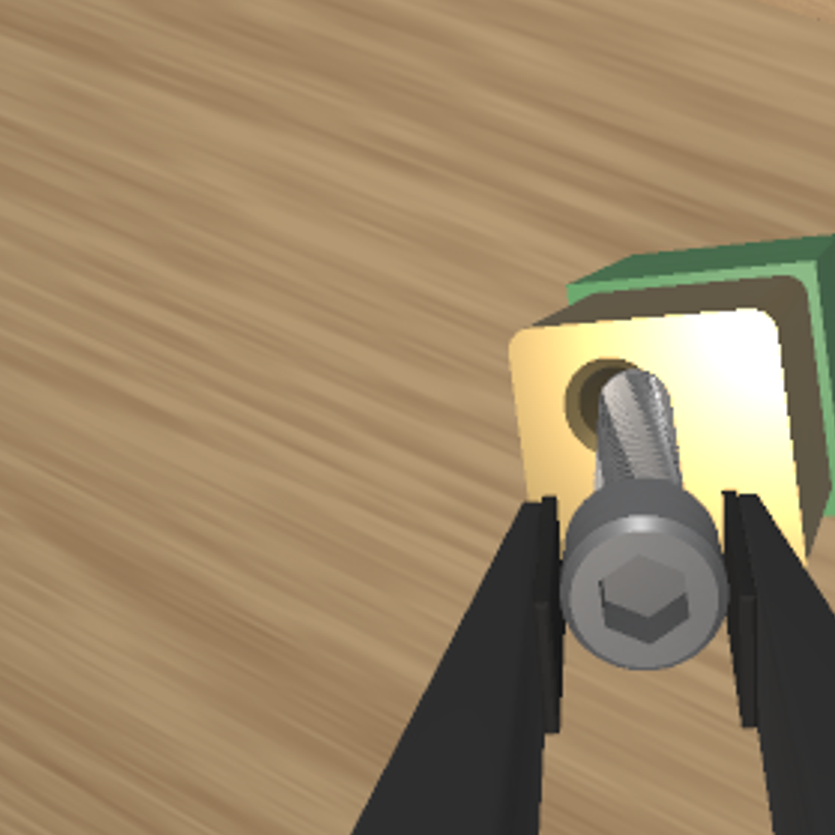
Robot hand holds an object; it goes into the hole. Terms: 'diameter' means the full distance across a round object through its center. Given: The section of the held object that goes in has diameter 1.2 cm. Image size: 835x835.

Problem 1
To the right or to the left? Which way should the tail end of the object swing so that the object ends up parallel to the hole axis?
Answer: left

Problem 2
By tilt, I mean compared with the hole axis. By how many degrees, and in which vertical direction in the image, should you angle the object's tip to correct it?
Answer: 6° down

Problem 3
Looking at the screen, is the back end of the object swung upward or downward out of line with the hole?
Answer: downward

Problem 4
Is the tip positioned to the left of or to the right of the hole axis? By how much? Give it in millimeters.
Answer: right, 5.2 mm

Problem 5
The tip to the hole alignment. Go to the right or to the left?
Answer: left

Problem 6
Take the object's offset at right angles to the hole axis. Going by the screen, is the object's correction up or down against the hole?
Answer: The correction is down on the screen.

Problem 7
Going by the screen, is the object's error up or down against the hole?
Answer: The error is up on the screen.

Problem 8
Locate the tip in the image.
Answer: (634, 402)

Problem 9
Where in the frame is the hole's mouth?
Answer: (612, 407)

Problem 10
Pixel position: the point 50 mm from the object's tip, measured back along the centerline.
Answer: (641, 547)

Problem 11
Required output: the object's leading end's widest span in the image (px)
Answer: 72 px

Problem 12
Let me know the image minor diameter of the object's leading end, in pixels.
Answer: 68 px

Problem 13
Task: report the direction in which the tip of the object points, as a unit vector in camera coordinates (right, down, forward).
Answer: [0.03, -0.19, 0.98]

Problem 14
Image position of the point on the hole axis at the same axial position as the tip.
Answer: (603, 415)

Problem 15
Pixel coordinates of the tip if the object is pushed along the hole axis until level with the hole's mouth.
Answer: (642, 395)

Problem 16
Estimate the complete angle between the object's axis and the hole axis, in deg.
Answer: 17°
